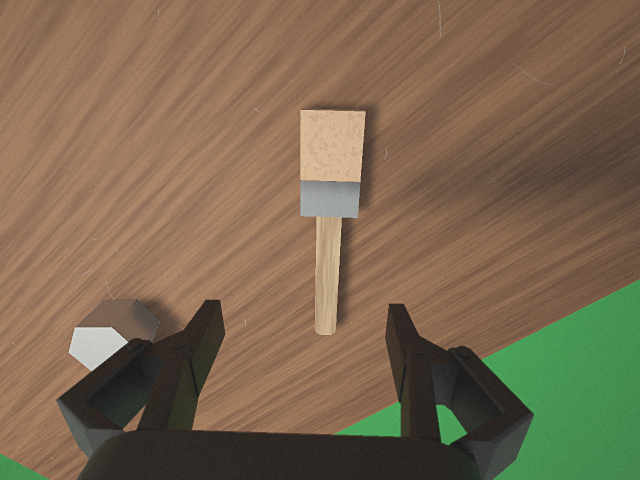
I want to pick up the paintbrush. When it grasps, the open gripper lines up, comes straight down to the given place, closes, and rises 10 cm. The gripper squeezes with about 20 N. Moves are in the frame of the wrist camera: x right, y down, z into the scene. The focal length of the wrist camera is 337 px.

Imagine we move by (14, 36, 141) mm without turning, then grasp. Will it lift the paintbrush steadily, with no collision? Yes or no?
Yes

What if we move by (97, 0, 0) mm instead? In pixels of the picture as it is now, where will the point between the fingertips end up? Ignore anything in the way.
(527, 319)

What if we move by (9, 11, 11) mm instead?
(325, 337)

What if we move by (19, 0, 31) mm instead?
(342, 305)

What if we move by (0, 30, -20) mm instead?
(301, 411)

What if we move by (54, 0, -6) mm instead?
(434, 324)

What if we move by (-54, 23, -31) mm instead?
(140, 409)

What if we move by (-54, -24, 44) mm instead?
(213, 258)

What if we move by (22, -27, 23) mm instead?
(351, 254)
